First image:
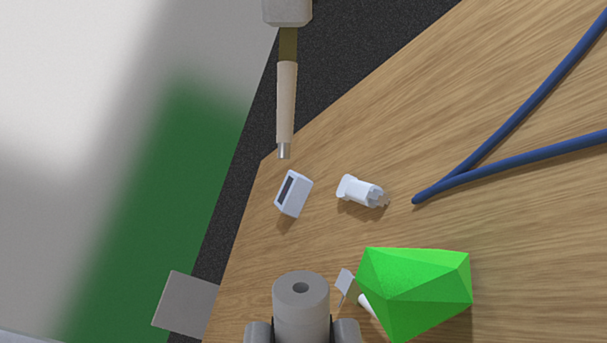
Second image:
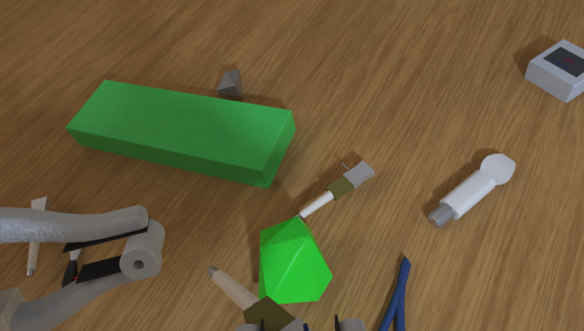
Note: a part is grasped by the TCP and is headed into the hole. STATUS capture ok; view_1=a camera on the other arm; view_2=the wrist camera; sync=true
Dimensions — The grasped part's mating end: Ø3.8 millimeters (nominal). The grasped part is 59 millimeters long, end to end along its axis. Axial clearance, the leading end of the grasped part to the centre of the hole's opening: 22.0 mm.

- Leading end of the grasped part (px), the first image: (283, 158)
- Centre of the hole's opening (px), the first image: (300, 287)
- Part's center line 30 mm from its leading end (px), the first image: (287, 58)
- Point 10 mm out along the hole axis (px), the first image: (299, 255)
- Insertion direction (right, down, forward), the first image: [0.02, 0.90, 0.44]
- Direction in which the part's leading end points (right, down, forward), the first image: [-0.04, 1.00, -0.07]
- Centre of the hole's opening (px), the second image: (138, 264)
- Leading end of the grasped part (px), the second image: (211, 270)
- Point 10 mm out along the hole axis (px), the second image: (134, 279)
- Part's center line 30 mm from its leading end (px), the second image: (259, 312)
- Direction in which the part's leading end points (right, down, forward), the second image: [-0.63, -0.26, 0.74]
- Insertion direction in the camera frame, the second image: [-0.15, -0.34, 0.93]
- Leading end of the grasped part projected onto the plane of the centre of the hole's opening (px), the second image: (212, 239)
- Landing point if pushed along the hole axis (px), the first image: (286, 222)

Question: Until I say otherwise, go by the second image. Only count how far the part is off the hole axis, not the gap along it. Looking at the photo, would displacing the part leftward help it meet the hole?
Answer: Yes

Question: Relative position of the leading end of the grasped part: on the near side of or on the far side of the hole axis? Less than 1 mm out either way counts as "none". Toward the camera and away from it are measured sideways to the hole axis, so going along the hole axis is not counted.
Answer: Near side

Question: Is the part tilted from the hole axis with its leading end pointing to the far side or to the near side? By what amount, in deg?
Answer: Far side, 9°
